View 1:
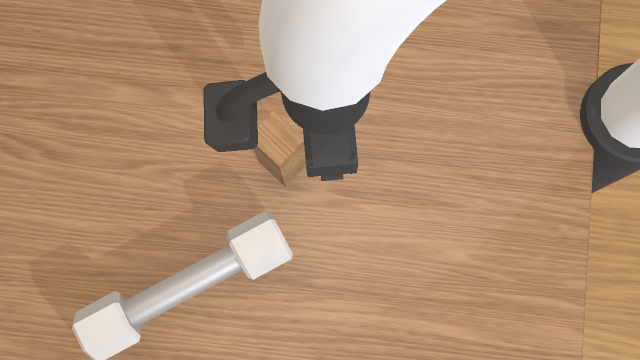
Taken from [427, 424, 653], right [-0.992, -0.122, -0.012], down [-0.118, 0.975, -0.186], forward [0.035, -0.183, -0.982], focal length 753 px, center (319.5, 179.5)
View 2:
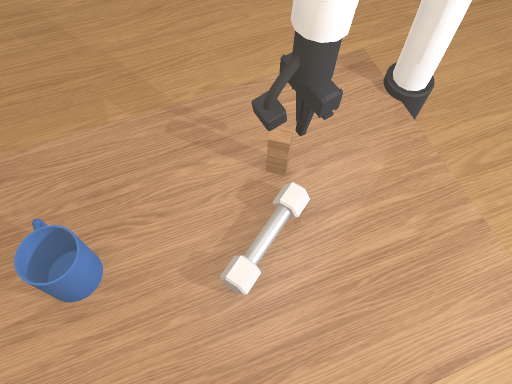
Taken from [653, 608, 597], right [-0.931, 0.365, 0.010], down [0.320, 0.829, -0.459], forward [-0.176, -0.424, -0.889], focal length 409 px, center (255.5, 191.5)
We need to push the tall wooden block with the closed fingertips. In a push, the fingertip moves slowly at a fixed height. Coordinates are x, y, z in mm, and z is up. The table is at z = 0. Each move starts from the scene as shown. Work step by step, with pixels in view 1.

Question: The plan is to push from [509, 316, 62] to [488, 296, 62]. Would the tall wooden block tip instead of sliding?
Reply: Center of mass: [280, 151]
Path: [243, 173] to [273, 151]
The push is 62 mm up, and the edge of the base is 15 mm past the center of mass.
Tipping takes table friction over about 0.2, and most tables have more.
Answer: Yes.

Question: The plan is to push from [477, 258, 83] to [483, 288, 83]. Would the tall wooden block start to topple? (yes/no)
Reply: Center of mass: [280, 151]
Path: [291, 101] to [278, 137]
The push is 83 mm up, and the edge of the base is 17 mm past the center of mass.
Tipping takes table friction over about 0.2, and most tables have more.
Answer: yes
